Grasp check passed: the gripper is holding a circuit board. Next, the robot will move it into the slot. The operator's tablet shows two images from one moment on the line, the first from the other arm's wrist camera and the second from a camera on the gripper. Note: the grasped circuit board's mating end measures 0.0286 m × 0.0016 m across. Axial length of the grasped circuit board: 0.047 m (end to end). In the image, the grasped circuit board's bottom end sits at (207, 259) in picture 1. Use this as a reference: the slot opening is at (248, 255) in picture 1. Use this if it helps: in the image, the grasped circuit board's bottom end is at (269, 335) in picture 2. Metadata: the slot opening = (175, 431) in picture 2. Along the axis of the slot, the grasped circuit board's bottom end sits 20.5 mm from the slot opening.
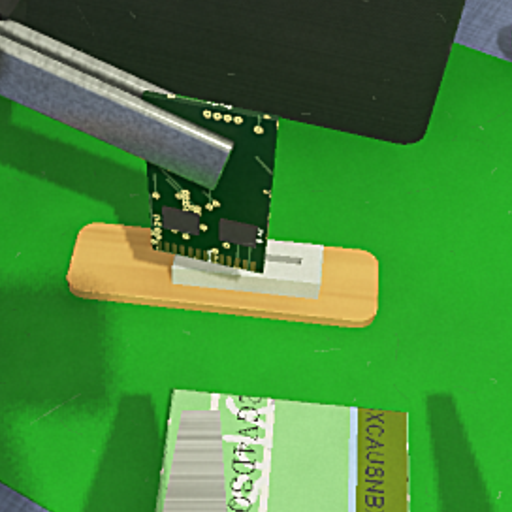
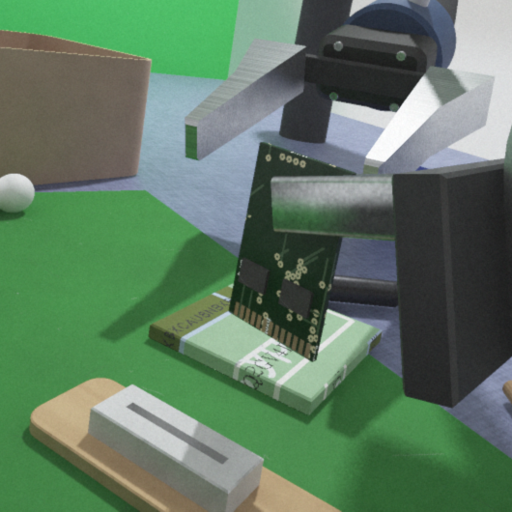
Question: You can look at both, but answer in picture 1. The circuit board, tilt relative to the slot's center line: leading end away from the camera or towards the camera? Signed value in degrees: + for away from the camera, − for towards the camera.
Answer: 1

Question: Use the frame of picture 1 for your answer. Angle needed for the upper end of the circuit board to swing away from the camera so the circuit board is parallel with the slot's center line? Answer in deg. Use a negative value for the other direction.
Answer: 1

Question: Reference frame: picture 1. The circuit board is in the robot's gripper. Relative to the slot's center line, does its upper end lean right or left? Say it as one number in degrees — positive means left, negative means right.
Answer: 1

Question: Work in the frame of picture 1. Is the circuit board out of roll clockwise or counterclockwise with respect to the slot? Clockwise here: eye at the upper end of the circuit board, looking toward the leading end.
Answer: Clockwise

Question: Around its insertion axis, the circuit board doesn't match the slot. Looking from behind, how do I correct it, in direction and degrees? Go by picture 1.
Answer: Counter-clockwise by 10°

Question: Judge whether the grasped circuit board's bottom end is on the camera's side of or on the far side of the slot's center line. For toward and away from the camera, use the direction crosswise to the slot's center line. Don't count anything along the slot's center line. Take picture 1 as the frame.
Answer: Camera's side

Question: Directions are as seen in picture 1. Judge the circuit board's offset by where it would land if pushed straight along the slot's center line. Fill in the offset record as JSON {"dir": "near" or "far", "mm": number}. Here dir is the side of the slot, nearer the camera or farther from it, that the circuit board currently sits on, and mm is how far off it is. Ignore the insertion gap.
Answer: {"dir": "near", "mm": 21.1}
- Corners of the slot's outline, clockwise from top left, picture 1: (196, 246), (301, 257), (301, 264), (195, 253)
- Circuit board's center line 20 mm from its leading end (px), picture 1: (208, 201)
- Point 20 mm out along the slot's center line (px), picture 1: (254, 203)
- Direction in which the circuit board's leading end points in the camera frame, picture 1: [0.03, 0.50, 0.87]
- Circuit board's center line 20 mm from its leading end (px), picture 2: (284, 261)
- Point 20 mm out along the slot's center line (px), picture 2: (186, 353)
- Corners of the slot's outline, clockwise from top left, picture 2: (125, 406), (132, 402), (228, 458), (222, 464)
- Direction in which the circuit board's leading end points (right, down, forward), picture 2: [-0.18, 0.97, 0.16]
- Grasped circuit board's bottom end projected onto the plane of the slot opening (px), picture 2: (257, 408)
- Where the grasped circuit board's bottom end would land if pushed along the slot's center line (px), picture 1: (205, 312)
